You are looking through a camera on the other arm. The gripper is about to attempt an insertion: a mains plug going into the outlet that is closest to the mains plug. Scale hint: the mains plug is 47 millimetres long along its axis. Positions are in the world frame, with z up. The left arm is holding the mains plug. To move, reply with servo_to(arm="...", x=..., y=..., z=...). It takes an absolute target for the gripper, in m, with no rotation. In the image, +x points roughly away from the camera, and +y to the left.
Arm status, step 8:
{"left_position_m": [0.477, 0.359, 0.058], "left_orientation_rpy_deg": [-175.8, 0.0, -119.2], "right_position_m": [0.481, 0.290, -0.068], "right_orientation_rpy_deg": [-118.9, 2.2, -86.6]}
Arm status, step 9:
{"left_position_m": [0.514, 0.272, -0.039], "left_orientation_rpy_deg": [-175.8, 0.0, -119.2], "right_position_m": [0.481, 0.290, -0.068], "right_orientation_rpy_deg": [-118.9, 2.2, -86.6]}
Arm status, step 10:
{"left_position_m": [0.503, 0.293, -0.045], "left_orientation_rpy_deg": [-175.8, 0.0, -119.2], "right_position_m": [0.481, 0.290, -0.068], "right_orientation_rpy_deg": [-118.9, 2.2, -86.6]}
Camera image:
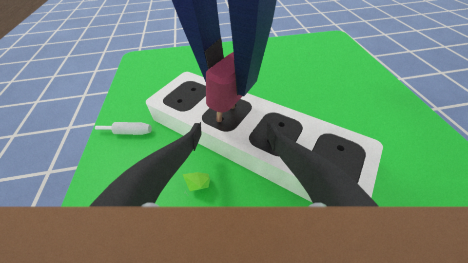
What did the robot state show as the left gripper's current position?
[0.503, 0.293, -0.045]
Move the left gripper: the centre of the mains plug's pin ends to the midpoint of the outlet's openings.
servo_to(arm="left", x=0.506, y=0.292, z=-0.046)
